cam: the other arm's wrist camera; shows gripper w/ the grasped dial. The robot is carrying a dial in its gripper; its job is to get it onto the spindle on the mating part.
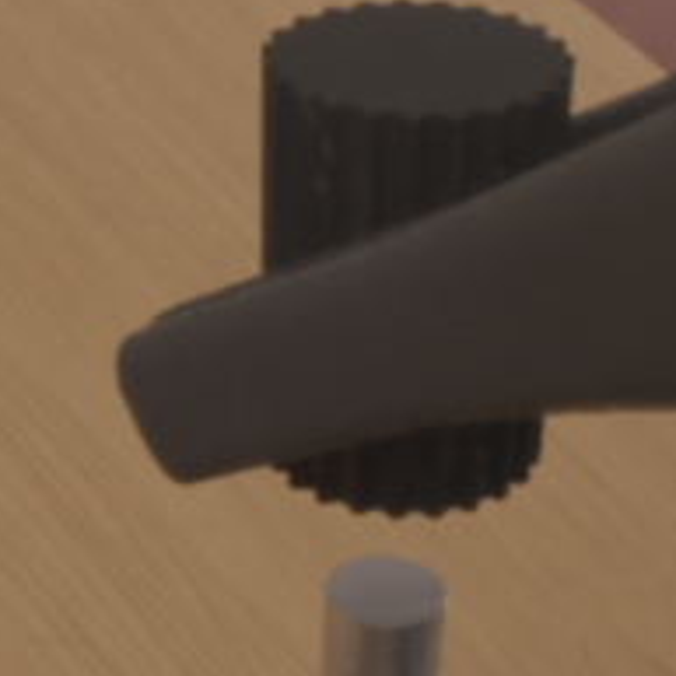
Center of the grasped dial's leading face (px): (400, 439)
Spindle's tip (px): (385, 590)
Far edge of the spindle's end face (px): (387, 555)
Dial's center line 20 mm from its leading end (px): (416, 86)
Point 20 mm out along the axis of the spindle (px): (404, 256)
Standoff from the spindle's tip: 8.2 mm
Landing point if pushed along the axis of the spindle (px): (393, 567)
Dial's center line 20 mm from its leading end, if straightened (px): (422, 82)

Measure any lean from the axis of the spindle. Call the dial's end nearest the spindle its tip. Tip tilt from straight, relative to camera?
2° away from the camera.

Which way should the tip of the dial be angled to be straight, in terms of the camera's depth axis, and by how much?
Toward the camera, 2°

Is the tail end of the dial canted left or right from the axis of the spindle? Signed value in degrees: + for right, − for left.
-1

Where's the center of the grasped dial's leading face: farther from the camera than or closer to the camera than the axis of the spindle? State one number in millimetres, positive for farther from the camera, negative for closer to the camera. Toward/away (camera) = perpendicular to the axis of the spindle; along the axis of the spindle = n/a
2.1
